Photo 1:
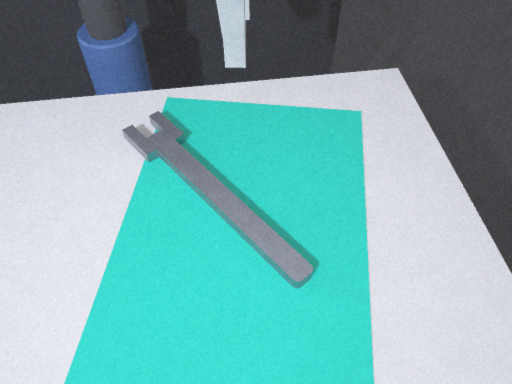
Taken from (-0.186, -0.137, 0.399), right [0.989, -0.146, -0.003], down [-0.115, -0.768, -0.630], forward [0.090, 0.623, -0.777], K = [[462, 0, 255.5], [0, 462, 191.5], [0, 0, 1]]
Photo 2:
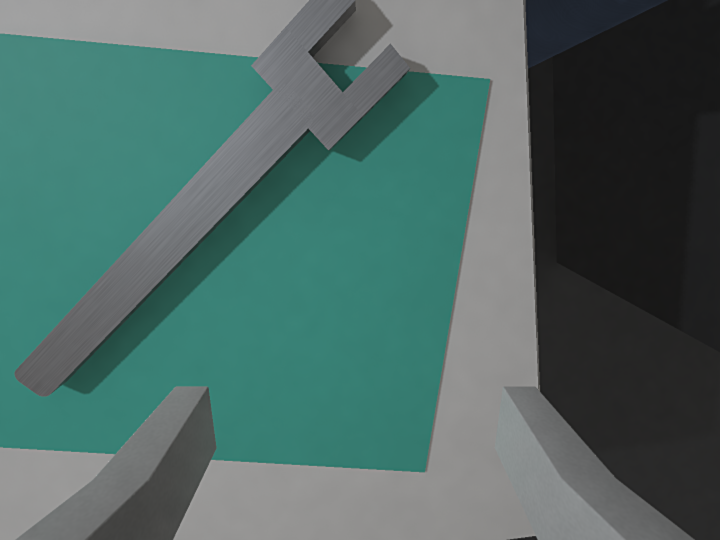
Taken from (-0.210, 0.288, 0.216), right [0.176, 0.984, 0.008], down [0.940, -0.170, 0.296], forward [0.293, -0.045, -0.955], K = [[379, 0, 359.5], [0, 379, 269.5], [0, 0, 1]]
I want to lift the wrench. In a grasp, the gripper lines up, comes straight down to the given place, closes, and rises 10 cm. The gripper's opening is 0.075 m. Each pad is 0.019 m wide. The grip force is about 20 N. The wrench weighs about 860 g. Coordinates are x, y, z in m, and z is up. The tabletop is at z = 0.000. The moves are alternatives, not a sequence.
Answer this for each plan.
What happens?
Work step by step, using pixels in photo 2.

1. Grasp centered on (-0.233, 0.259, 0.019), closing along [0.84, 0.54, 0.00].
Open fingertips: (229, 48) and (342, 171)
Their height above the table: 0.019 m
Way in: clear.
Between the pads: nothing. They close 0.005 m short of it.
Answer: The fingers miss it, and close on air.

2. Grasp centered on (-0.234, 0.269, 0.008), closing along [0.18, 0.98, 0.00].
Open fingertips: (238, 108) and (386, 109)
Their height above the table: 0.008 m
Way in: a finger hits the wrench at (388, 88).
Answer: A finger hits the wrench on the way in.
